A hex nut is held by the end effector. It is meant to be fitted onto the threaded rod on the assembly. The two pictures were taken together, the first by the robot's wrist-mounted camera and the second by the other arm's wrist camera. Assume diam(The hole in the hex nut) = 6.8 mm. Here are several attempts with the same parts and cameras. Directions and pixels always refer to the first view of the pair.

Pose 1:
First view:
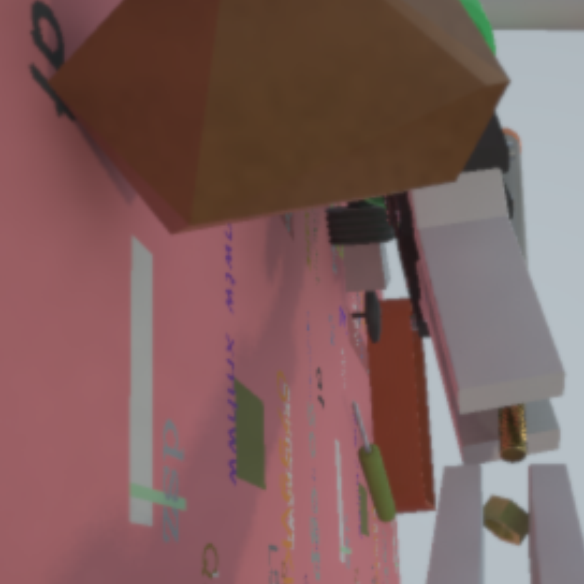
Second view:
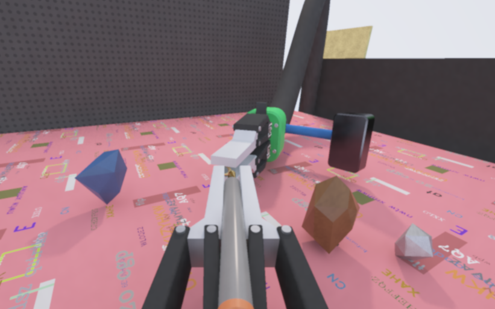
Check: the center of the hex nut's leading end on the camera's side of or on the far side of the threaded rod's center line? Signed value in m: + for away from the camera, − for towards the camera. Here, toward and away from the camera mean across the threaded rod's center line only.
+0.0055
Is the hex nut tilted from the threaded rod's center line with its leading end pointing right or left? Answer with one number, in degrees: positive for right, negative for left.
+33
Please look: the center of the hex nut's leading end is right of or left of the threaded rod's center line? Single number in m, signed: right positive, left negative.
-0.0006
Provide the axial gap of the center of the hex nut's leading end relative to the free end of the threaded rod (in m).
0.0100

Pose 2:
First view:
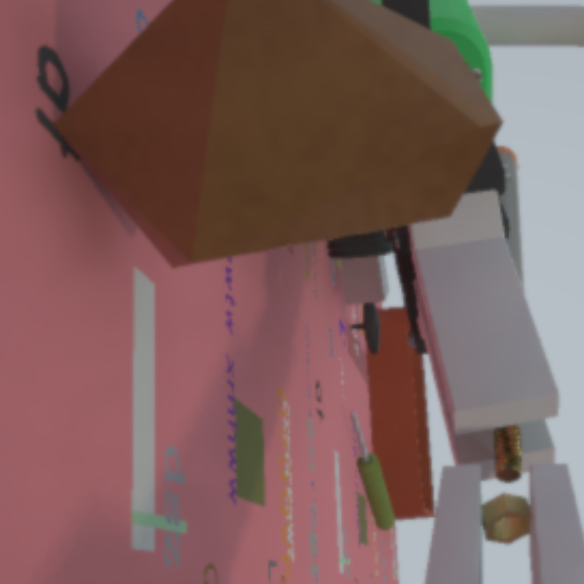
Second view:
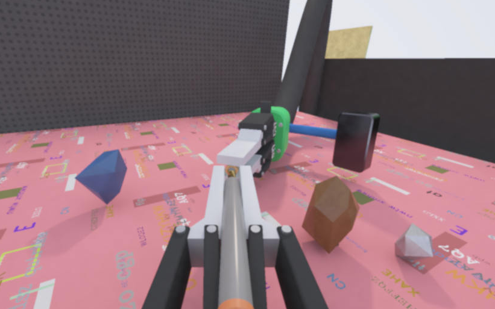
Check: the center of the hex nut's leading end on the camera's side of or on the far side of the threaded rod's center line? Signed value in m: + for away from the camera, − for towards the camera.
+0.0001
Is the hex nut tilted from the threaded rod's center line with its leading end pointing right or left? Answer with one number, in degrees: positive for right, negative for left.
-10
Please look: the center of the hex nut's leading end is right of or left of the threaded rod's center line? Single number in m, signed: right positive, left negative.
-0.0012
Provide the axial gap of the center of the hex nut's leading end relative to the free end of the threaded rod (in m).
0.0083

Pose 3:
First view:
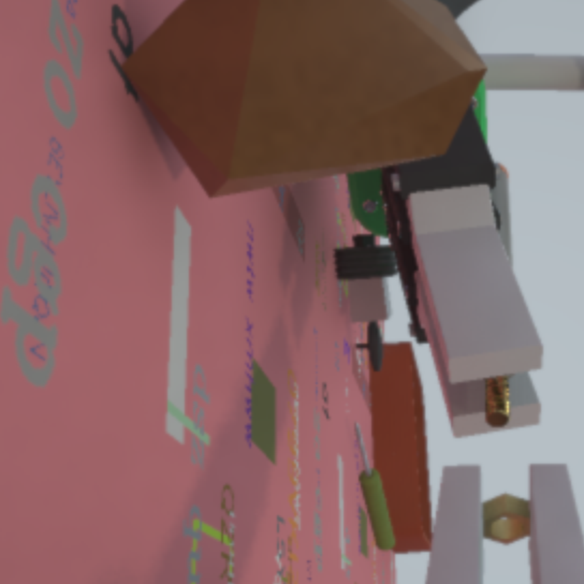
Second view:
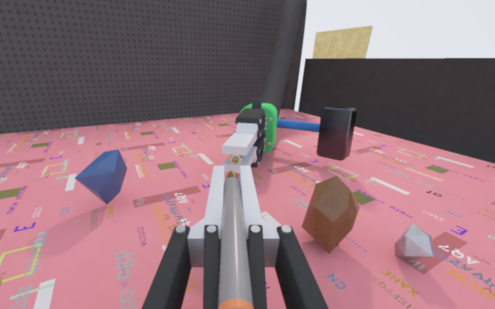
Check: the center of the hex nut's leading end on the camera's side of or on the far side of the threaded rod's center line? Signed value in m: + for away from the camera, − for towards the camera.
-0.0038
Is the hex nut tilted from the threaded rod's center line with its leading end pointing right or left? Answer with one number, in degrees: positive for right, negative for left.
-2
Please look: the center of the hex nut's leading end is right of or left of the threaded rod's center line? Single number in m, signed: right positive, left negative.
+0.0012
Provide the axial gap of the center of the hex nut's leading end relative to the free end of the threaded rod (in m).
0.0301

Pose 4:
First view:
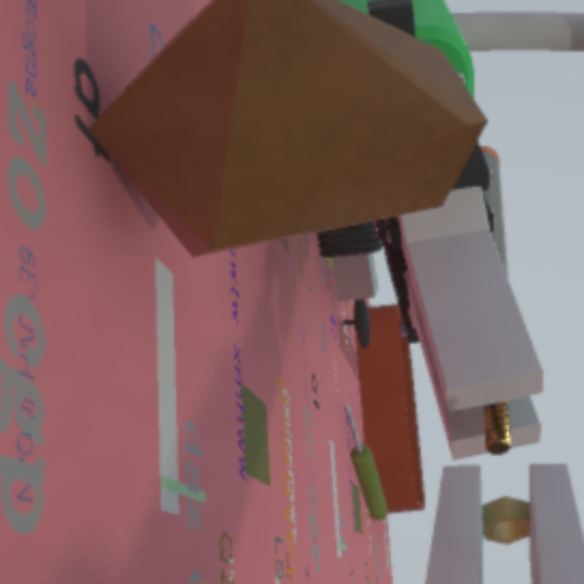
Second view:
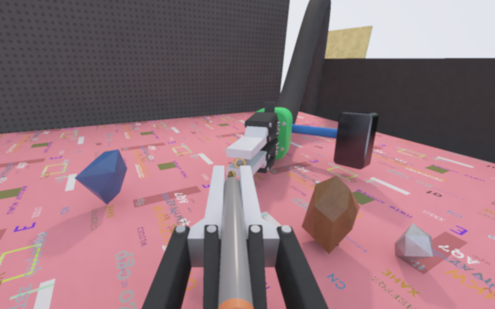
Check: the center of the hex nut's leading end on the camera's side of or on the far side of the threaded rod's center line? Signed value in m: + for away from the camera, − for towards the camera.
-0.0075
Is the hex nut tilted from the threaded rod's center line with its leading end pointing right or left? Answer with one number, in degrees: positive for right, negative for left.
-2
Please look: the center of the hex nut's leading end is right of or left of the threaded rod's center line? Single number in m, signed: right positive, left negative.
+0.0008
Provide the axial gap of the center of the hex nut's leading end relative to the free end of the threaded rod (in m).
0.0218
